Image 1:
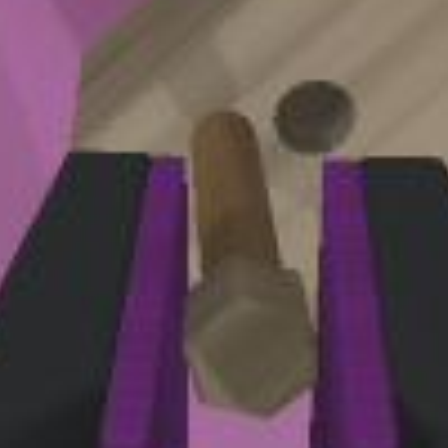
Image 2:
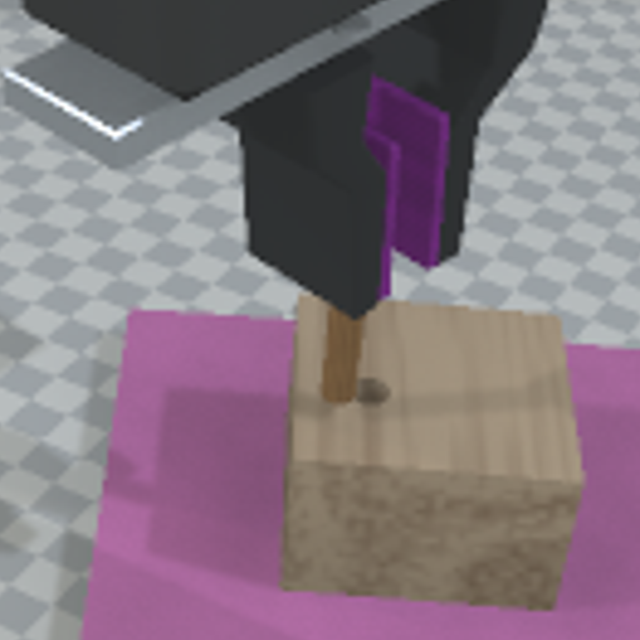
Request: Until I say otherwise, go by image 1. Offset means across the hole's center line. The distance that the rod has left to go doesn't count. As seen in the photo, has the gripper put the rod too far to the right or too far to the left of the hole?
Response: It has put it too far to the left.
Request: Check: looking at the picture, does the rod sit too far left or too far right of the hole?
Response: Too far left
